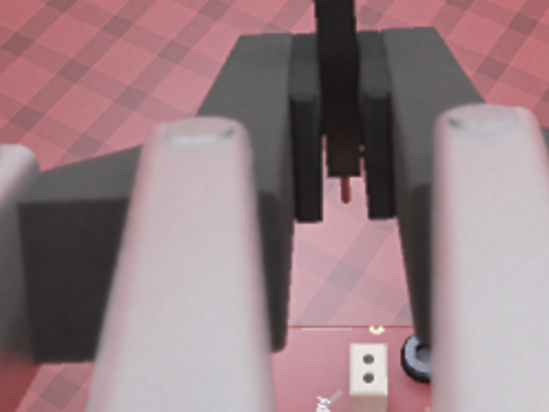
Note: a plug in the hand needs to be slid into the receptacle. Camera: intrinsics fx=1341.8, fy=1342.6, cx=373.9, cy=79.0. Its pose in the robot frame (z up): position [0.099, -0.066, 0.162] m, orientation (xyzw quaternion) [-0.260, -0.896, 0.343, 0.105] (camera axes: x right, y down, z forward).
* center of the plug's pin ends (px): (345, 189)
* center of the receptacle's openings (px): (368, 368)
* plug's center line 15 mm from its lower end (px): (340, 95)
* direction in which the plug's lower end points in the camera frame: [0.02, 0.66, 0.75]
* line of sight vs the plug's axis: 37 degrees
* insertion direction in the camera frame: [-0.01, 0.67, 0.74]
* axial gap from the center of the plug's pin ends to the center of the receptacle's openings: 33.3 mm
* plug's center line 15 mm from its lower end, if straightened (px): (344, 94)
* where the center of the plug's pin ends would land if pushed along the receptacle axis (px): (347, 355)
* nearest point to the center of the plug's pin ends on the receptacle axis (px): (370, 203)
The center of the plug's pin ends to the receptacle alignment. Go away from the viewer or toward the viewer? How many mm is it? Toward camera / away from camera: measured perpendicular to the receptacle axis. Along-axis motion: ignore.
toward, 1.8 mm
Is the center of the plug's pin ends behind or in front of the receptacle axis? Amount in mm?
behind, 1.8 mm
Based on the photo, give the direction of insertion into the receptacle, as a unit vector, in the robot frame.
[0.00, 0.00, -1.00]
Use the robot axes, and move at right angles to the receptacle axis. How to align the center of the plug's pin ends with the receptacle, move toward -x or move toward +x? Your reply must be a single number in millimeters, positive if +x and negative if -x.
-1.2
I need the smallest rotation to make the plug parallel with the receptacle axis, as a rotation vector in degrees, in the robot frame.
[0, -2, 0]
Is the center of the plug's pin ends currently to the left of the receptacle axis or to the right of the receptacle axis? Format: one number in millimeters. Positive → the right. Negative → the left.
-2.5
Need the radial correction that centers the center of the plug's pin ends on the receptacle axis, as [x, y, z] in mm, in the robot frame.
[-1.2, 2.9, 0.0]
